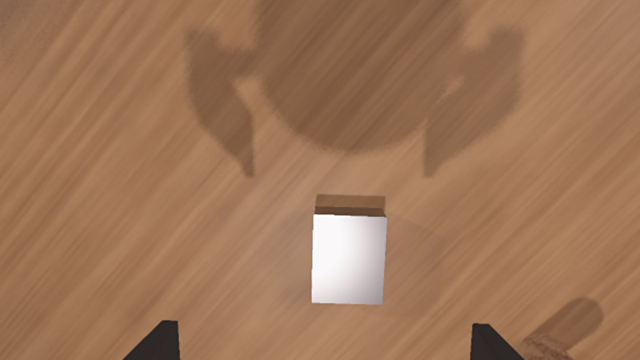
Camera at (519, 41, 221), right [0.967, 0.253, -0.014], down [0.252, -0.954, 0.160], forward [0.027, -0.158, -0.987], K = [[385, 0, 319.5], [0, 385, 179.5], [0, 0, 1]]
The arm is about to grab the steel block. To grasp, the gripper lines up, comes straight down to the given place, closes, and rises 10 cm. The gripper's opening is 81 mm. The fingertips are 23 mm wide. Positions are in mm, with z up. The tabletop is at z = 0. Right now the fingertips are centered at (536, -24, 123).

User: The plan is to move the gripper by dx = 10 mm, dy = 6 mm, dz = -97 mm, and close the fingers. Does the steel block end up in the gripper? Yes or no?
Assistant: No

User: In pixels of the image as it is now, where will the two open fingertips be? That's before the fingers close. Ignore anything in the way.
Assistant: (269, 239) and (422, 240)

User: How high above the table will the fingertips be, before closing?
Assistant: 26 mm
